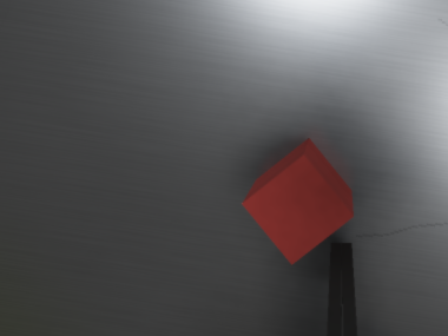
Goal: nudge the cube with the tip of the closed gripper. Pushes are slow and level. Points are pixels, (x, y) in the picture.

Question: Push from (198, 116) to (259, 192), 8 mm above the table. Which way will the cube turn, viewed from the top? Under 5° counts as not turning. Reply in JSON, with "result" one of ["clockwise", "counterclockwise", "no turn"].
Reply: {"result": "counterclockwise"}
